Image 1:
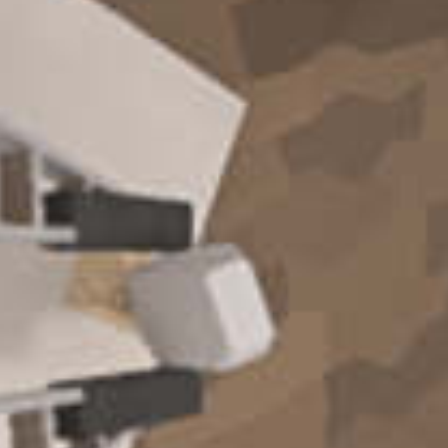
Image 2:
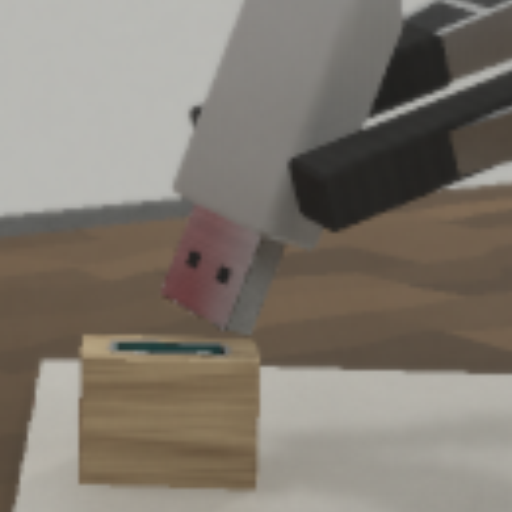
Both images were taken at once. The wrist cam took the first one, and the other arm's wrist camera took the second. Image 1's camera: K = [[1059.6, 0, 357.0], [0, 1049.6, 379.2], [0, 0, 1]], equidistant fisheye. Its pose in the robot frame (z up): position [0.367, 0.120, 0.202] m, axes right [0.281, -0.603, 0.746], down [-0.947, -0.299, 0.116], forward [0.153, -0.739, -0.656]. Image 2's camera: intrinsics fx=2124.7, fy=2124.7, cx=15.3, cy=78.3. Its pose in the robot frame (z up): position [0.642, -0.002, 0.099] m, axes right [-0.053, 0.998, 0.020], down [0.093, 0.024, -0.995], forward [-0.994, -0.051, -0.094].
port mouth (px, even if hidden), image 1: (155, 294)
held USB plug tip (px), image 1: (141, 310)
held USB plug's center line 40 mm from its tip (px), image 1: (225, 306)
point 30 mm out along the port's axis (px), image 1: (266, 304)
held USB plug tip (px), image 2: (203, 315)
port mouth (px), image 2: (169, 348)
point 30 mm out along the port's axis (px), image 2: (176, 88)
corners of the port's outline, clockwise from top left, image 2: (115, 342), (222, 345), (224, 354), (115, 351)
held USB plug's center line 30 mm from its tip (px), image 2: (297, 76)
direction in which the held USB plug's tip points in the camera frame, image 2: [-0.36, 0.93, 0.07]
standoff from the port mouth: 3.0 mm
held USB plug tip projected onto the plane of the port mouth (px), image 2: (203, 340)
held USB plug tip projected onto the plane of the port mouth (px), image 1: (132, 309)

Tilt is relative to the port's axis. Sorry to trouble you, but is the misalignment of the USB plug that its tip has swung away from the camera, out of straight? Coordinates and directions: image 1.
Yes

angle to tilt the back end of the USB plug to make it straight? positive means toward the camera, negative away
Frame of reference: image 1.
-19°

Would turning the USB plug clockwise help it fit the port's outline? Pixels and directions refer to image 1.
No.

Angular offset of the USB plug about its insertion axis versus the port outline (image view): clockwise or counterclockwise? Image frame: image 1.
clockwise

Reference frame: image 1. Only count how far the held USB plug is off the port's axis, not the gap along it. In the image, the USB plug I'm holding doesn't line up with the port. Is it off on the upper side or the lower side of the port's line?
lower

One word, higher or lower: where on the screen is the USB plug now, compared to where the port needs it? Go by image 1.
lower

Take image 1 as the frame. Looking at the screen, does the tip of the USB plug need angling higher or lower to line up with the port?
Higher

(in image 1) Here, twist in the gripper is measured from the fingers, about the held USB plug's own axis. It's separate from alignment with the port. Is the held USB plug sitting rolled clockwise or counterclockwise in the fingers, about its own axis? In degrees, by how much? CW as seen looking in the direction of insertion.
counterclockwise, 18°

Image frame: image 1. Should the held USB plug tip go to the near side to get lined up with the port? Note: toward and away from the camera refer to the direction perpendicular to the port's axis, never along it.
no
